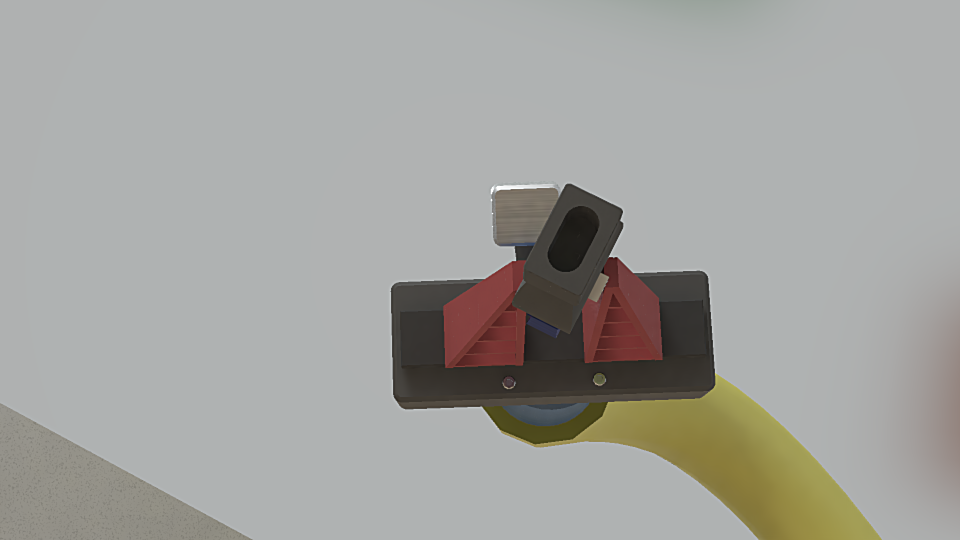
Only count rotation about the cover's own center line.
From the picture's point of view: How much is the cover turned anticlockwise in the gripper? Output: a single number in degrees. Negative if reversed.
-29
